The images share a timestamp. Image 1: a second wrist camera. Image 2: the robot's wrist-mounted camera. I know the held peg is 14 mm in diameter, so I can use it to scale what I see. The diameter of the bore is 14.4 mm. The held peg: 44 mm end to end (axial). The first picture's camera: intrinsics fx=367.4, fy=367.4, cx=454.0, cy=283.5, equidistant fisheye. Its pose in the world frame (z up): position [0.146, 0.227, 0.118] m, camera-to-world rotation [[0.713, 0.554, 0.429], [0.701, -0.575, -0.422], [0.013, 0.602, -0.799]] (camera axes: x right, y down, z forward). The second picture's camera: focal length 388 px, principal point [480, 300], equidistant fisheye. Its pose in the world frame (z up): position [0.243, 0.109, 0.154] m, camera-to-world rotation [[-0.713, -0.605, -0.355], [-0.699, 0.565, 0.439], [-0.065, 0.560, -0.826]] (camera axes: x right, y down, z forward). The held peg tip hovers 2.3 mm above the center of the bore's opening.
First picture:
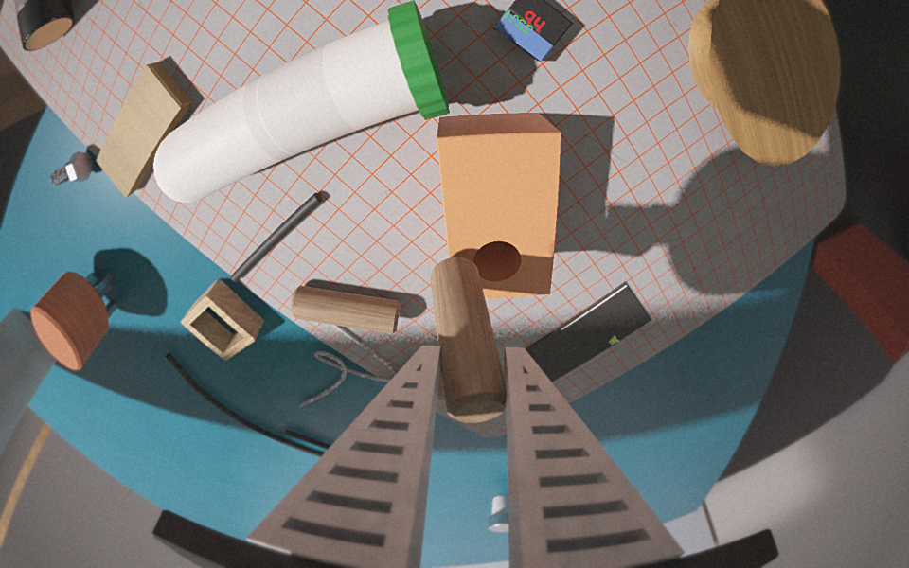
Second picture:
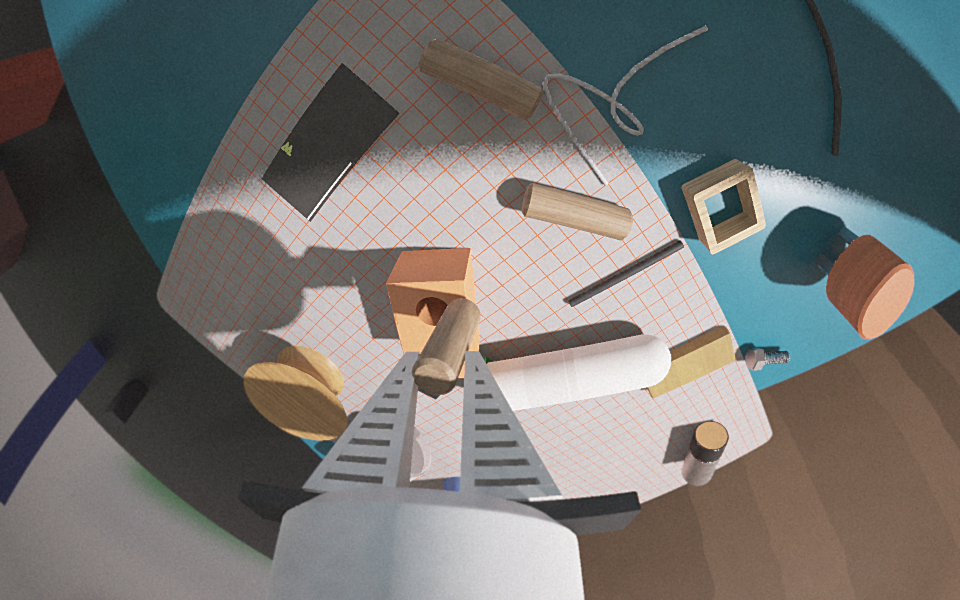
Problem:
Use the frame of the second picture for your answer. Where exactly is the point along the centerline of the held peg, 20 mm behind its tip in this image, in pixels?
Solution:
[451, 338]
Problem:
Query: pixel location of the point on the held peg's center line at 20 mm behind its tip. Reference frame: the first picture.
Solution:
[463, 325]
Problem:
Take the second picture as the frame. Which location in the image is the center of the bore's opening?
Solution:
[433, 311]
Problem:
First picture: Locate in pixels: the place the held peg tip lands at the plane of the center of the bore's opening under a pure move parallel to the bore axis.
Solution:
[453, 267]
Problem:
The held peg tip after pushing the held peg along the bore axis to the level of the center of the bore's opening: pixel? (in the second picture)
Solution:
[464, 309]
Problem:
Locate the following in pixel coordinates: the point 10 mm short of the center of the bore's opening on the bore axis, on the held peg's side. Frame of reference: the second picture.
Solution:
[428, 327]
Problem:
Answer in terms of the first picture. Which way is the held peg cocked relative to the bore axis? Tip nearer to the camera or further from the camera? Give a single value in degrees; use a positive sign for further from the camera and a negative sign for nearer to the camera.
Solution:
-9
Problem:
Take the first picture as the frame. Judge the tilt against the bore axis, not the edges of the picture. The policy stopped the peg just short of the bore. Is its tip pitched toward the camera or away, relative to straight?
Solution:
Its tip is pitched toward the camera.
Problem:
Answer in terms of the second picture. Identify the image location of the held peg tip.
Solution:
[463, 312]
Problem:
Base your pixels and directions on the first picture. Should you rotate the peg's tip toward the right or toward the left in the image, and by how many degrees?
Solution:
Toward the right, 5°
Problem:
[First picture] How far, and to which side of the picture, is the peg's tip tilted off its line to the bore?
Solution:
5° to the left
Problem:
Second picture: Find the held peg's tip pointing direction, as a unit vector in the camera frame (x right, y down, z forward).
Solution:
[0.18, -0.42, 0.89]
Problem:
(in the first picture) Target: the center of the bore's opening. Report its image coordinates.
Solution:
[497, 262]
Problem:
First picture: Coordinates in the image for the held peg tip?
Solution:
[453, 272]
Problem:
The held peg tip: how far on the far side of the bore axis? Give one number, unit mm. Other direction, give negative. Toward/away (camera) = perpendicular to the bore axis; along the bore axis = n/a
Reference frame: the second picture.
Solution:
-5
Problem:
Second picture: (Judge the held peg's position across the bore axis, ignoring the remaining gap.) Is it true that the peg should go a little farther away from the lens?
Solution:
Yes
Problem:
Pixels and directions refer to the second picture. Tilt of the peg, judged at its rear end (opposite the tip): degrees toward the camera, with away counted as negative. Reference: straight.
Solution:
7°
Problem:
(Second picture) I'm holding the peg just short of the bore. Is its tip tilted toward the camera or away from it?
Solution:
Away from the camera.
